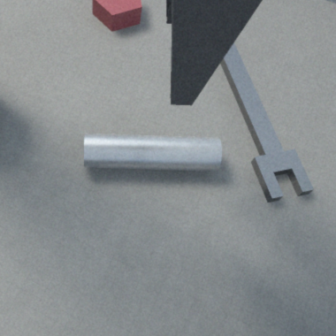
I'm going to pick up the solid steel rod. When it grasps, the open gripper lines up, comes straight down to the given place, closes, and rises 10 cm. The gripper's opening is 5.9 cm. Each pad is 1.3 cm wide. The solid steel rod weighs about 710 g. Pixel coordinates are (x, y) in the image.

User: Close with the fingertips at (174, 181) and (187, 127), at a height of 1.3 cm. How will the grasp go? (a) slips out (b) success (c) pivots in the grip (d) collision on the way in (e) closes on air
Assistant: c
